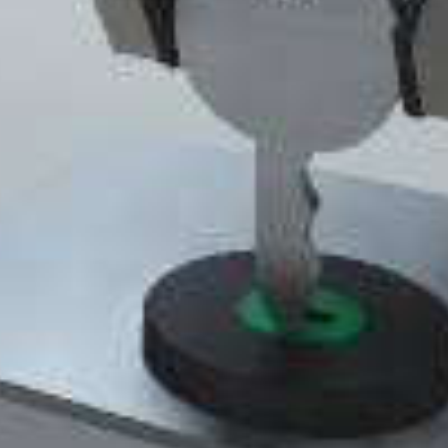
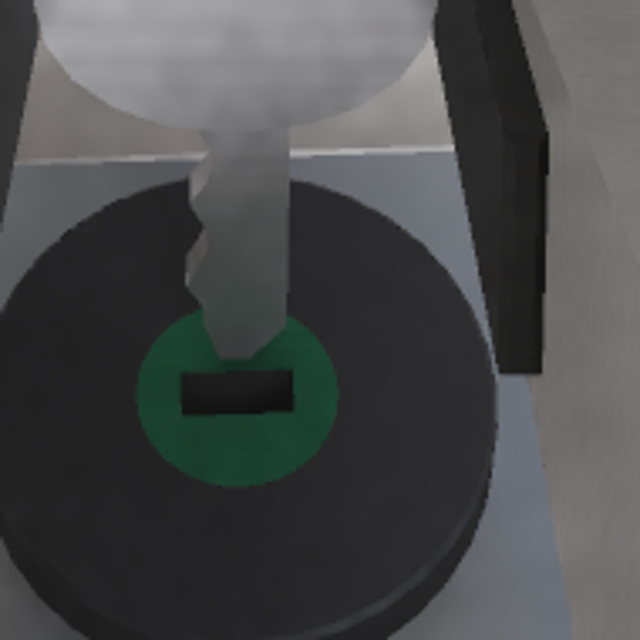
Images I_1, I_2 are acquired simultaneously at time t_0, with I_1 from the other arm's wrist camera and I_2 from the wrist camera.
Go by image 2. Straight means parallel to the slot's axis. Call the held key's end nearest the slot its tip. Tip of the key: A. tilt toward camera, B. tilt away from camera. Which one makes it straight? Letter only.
B
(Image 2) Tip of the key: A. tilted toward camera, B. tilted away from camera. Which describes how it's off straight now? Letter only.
A
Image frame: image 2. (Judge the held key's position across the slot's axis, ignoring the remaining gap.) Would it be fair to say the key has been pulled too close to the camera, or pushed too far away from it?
pushed
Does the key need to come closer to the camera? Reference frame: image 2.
Yes.
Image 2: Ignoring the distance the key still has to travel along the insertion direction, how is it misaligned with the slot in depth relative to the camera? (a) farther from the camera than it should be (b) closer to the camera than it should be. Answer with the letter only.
a
